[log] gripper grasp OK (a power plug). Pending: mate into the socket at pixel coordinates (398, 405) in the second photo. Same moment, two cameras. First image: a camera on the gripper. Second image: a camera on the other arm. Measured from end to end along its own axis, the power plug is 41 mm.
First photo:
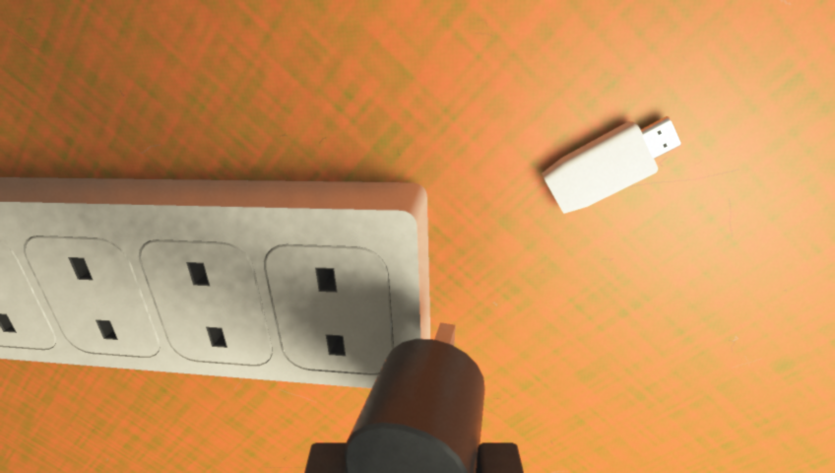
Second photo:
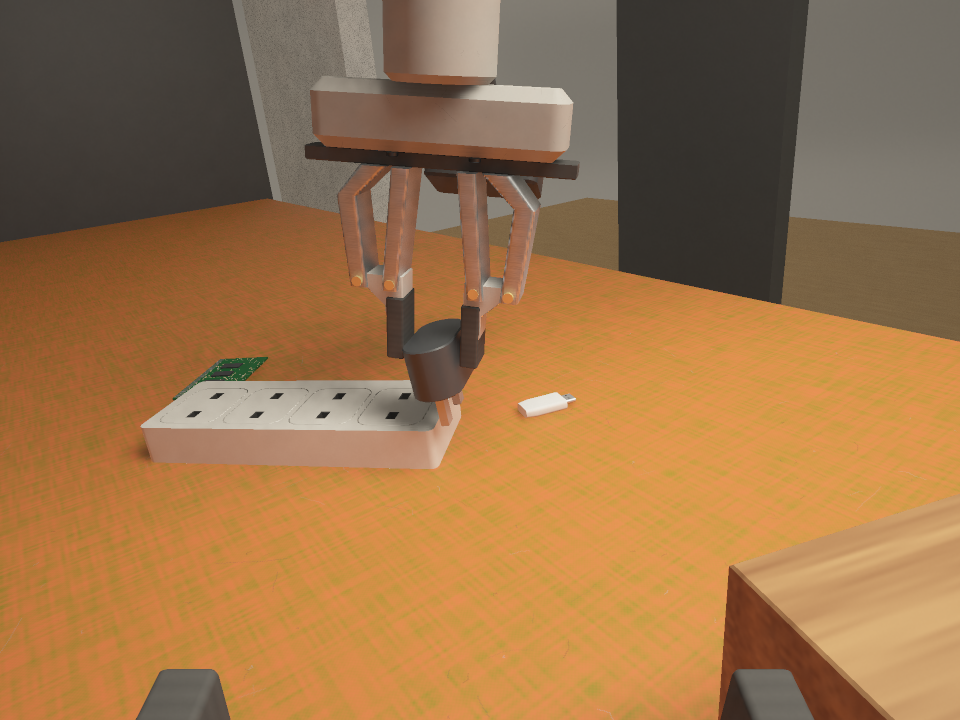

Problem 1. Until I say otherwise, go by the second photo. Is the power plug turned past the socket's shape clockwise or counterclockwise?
clockwise

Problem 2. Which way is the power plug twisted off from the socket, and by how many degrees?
Clockwise, 2°

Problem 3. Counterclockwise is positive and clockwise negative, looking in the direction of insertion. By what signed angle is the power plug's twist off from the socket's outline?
-2°

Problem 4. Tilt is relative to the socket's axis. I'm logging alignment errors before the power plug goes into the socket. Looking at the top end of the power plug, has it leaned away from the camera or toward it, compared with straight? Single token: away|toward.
away

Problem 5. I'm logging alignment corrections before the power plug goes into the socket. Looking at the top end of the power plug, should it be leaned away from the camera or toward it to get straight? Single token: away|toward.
toward

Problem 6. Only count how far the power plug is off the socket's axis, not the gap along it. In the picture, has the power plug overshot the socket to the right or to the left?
It has overshot to the right.

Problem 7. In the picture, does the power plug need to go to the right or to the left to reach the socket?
It needs to go to the left.

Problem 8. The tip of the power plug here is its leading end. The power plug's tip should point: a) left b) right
a

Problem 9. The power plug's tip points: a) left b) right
b

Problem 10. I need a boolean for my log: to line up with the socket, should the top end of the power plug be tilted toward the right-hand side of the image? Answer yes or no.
yes

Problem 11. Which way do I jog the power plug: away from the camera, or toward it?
away

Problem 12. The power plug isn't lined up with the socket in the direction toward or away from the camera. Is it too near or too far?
Too near
